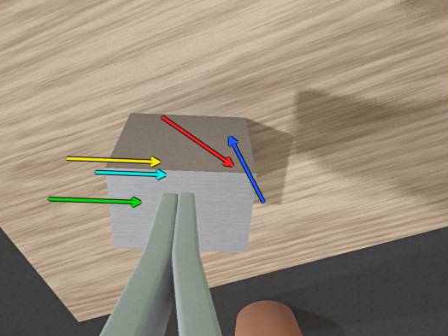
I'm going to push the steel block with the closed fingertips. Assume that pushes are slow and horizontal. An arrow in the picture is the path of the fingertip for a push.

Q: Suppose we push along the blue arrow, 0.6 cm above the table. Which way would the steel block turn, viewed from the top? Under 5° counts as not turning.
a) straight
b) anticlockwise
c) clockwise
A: b
